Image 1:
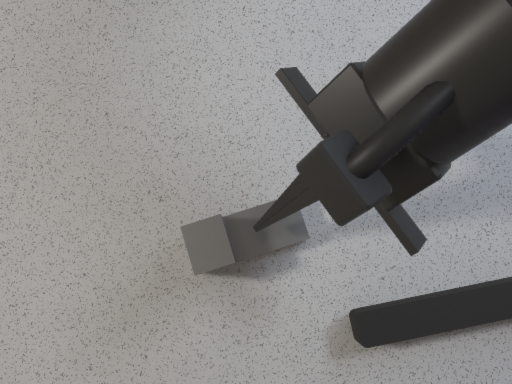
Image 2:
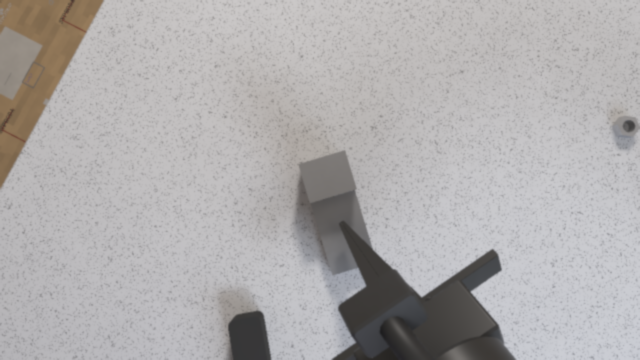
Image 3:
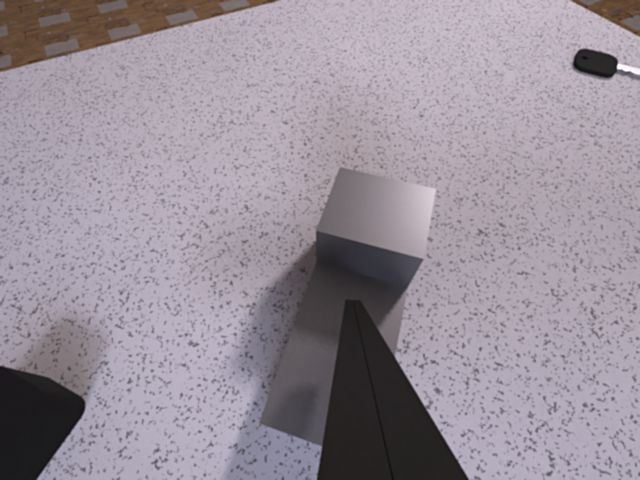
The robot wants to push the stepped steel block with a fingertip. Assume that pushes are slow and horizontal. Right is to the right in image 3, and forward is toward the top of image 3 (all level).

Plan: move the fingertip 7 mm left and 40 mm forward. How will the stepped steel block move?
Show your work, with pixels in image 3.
The push goes from [351, 313] to [328, 208].
In image 3, it goes mostly up.
The center of mass is at [358, 283]. Projected to the push's height, it's at [363, 261].
The push's line passes left of the center of mass.
Pushing up, left of the center of mass, turns it clockwise.
Answer: It slides, and turns clockwise by about 10° (seen from above).

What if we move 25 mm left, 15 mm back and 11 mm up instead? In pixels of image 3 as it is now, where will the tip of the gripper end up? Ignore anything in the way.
[260, 355]

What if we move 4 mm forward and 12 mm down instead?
[348, 313]

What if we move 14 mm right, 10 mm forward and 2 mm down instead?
[393, 287]

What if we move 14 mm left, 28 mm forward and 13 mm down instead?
[310, 254]
